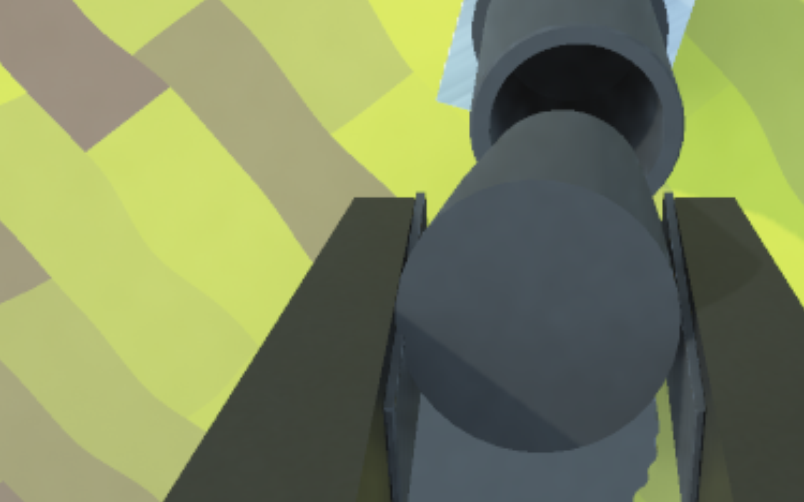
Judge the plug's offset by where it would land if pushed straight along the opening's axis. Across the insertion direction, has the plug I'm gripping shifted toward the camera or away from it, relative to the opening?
It has shifted away from the camera.
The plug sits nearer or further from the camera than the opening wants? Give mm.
Further, 0.6 mm.
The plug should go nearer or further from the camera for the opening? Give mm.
Nearer, 0.6 mm.
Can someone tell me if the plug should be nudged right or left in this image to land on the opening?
It should be nudged right.
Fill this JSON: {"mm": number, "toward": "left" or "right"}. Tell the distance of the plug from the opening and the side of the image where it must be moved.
{"mm": 2.1, "toward": "right"}
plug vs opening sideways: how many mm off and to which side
2.1 mm, left
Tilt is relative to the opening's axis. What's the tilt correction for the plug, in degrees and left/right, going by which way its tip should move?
3° left
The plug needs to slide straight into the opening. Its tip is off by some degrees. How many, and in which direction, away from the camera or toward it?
9 degrees, away from the camera.
